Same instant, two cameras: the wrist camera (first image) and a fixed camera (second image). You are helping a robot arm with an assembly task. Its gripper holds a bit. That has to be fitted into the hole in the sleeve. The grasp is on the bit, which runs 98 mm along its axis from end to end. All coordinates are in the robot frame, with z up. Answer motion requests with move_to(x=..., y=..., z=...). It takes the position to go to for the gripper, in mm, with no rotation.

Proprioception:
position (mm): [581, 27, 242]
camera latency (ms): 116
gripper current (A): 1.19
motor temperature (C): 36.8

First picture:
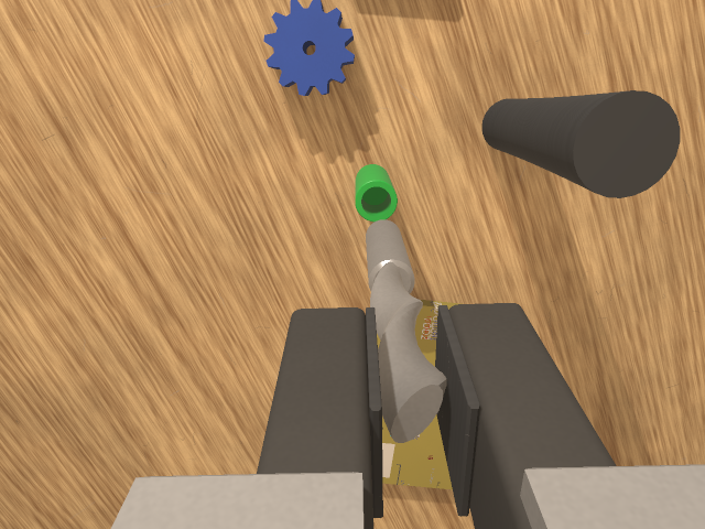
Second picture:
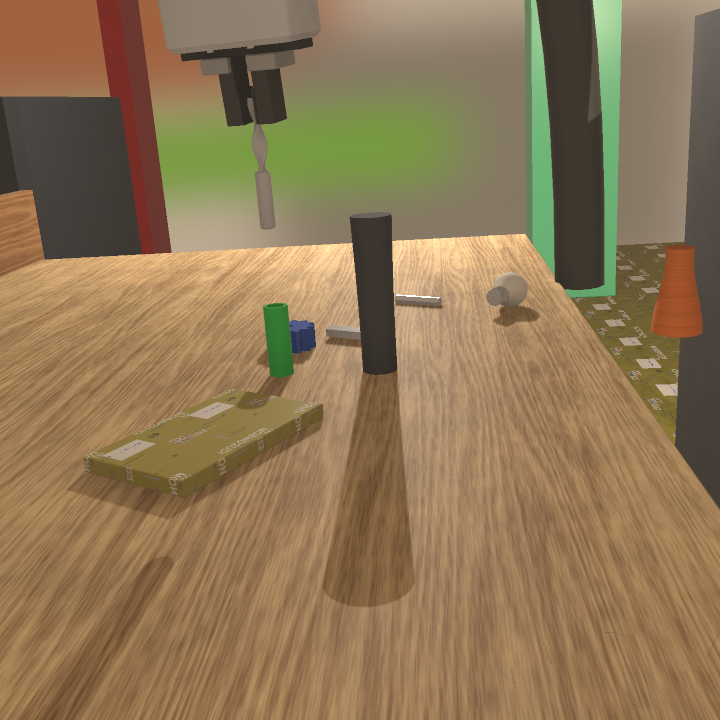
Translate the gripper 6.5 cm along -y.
move_to(x=581, y=-38, z=242)
